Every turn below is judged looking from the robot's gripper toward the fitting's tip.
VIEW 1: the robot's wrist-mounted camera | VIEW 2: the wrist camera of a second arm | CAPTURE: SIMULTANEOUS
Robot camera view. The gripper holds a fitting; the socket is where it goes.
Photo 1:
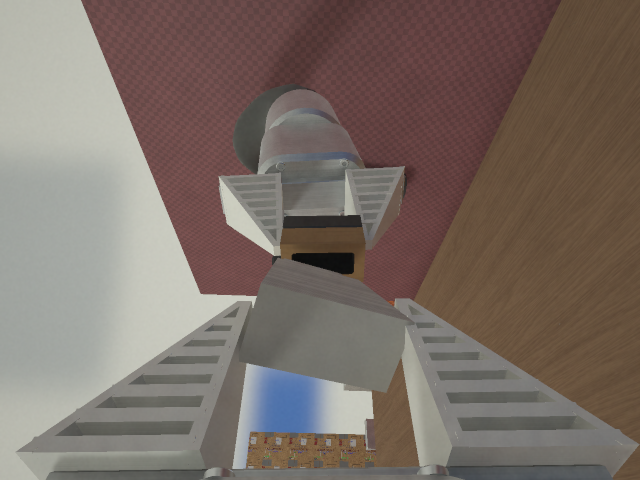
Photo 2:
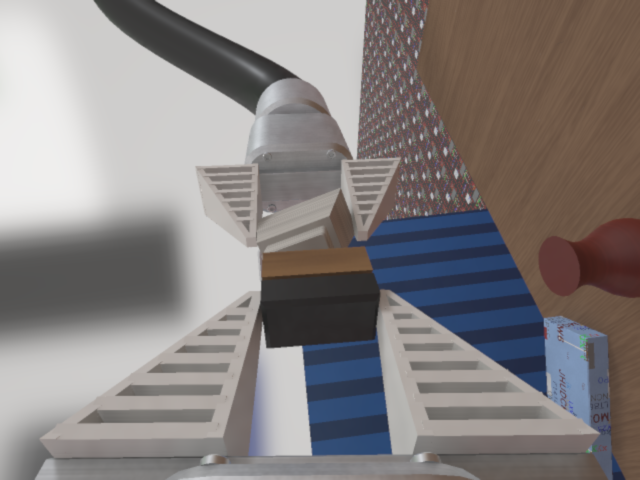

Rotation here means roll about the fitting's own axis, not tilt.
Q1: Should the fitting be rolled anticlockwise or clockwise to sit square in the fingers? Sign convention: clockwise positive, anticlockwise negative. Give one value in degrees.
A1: -19
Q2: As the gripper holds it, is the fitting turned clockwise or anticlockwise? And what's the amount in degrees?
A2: Clockwise, 19°
